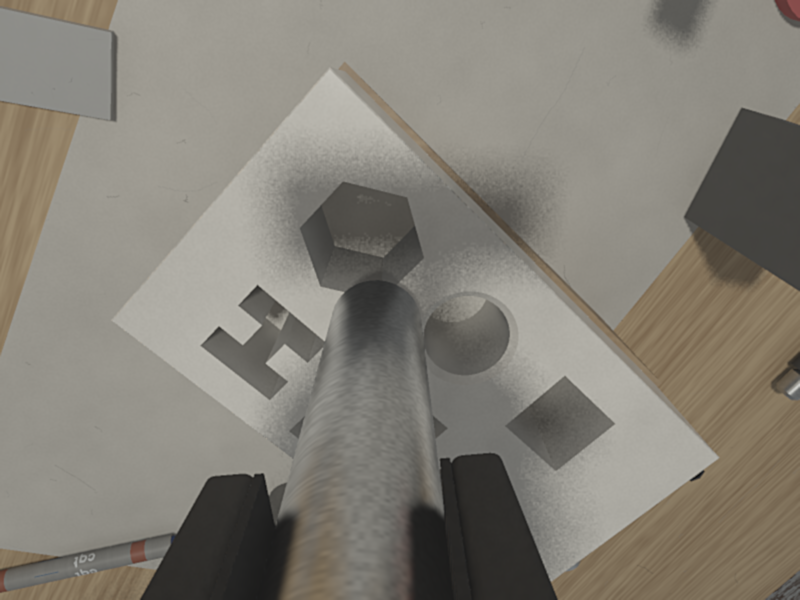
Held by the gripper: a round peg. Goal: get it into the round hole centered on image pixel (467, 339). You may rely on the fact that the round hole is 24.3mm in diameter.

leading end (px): (376, 322)
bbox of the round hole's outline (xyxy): [424, 298, 511, 378]
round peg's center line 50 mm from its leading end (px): (368, 431)
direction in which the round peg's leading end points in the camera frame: [-0.01, -0.35, 0.94]
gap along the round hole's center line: 8 mm
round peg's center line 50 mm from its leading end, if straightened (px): (368, 431)
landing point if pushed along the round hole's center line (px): (377, 311)
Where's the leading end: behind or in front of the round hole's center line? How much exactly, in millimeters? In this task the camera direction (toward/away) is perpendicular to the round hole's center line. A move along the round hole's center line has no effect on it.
in front, 12 mm
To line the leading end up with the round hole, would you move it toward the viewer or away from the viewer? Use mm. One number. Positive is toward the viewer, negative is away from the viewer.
-12
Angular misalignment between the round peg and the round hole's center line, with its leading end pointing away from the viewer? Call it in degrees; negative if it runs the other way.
0
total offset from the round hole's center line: 26 mm
